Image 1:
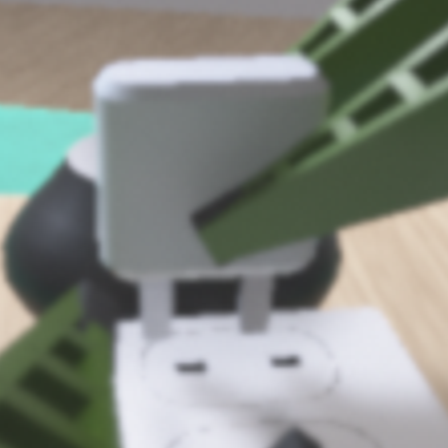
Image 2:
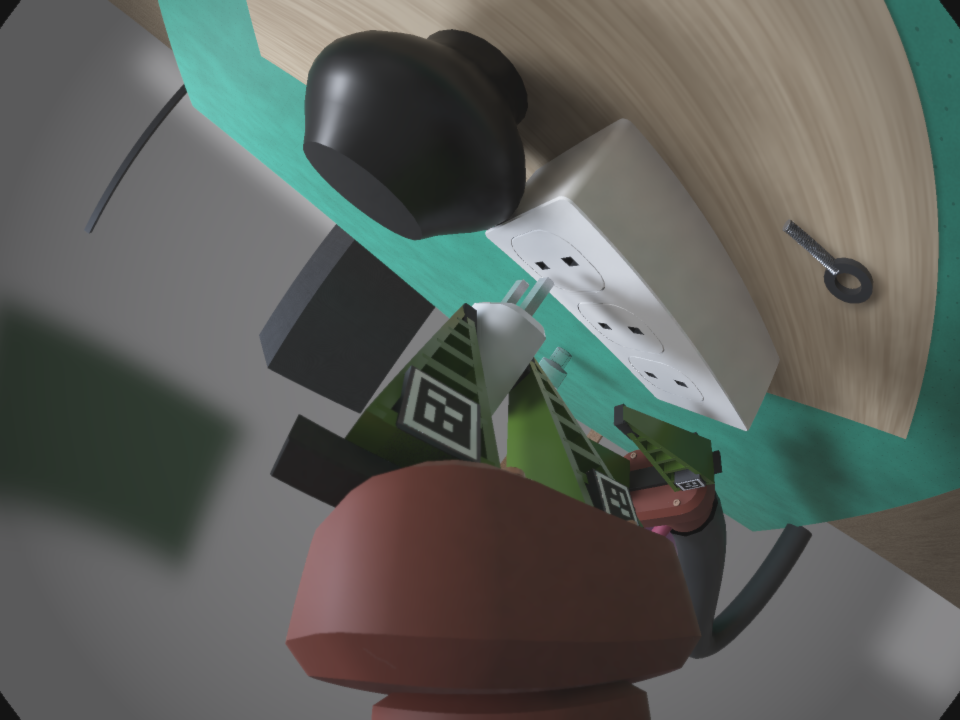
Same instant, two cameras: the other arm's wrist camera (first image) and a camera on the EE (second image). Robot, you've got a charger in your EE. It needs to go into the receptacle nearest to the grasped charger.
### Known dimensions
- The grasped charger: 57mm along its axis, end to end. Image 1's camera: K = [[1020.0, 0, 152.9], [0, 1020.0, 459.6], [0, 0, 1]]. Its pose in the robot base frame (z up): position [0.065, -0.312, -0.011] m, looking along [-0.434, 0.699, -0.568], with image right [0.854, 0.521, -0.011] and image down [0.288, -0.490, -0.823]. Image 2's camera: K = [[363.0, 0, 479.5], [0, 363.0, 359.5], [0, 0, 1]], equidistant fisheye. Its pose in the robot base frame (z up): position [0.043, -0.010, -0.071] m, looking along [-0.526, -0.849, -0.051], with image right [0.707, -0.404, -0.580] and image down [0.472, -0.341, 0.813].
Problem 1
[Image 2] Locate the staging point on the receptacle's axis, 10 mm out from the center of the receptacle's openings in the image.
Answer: (541, 283)
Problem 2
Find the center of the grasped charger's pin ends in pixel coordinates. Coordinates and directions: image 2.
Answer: (534, 281)
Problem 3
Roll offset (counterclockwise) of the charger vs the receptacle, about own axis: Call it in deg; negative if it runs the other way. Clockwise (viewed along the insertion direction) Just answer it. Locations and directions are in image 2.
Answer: 0
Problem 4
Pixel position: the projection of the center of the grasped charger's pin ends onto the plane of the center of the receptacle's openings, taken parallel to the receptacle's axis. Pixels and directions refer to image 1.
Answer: (203, 367)
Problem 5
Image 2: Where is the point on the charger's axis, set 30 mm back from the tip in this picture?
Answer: (493, 339)
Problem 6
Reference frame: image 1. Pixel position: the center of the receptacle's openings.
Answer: (238, 364)
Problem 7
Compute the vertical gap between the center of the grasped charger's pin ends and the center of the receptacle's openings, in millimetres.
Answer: 8 mm
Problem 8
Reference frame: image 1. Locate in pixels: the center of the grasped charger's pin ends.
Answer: (204, 334)
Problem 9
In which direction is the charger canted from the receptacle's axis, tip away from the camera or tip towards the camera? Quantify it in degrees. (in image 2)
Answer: 0 degrees
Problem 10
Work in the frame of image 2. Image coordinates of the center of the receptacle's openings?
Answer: (555, 263)
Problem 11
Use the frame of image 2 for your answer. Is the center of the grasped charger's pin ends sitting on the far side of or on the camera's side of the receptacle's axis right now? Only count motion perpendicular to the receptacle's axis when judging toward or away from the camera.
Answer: Far side
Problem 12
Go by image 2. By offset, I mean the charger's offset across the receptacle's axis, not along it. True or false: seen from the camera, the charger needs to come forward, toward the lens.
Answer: True
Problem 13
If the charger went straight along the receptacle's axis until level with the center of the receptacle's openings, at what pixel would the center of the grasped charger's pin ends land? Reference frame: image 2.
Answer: (545, 265)
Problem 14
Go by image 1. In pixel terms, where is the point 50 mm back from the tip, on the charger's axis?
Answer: (210, 106)
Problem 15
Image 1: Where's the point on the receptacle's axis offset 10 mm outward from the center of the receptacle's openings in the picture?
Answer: (240, 325)
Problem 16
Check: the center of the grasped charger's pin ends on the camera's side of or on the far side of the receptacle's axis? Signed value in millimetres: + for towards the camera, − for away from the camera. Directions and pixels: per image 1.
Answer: 2
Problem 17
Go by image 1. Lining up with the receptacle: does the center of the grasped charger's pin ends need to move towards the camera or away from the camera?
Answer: Away
